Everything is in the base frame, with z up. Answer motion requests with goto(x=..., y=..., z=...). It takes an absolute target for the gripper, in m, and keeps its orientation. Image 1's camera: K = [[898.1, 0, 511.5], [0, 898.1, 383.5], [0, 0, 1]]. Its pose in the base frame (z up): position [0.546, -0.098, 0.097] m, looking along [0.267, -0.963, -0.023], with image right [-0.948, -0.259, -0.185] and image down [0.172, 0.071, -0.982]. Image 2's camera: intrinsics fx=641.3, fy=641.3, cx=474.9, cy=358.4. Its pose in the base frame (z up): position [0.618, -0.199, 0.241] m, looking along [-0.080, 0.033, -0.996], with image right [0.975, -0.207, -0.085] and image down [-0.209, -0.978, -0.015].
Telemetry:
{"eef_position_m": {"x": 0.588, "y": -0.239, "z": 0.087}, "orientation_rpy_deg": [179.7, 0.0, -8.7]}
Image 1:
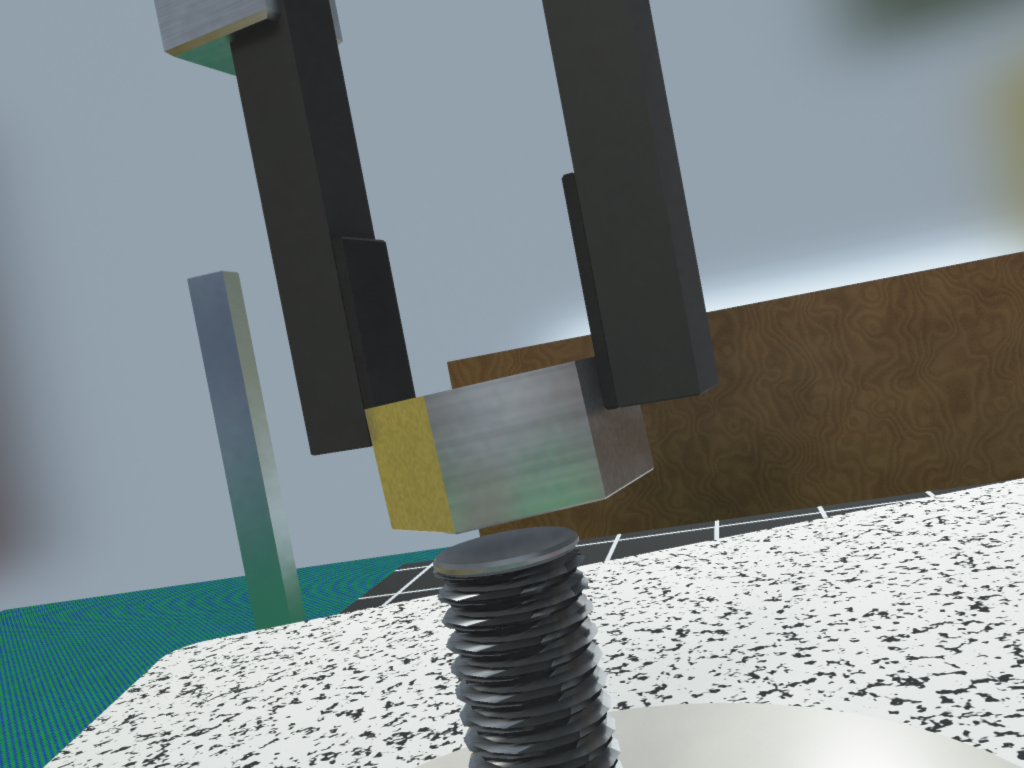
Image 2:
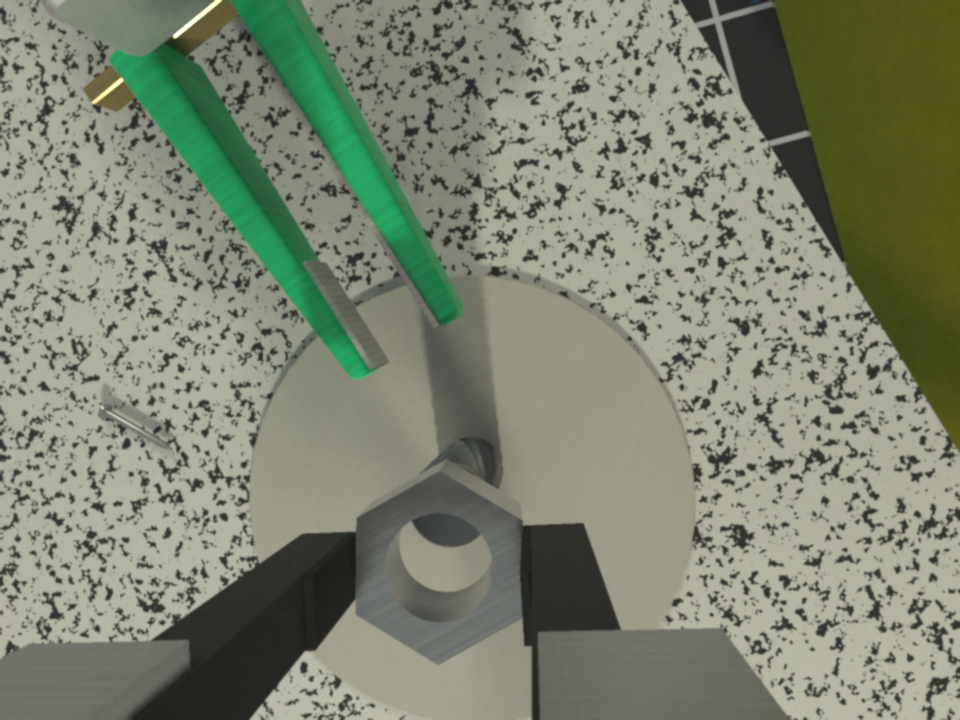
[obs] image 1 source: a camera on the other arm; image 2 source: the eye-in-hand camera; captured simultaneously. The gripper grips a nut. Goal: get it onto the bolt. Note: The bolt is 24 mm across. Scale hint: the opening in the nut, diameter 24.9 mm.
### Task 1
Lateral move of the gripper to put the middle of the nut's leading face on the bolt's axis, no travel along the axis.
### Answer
goto(x=0.590, y=-0.230, z=0.087)
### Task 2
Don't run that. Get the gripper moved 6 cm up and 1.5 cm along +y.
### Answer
goto(x=0.588, y=-0.224, z=0.147)
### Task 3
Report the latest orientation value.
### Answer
[179.7, 0.0, -8.7]
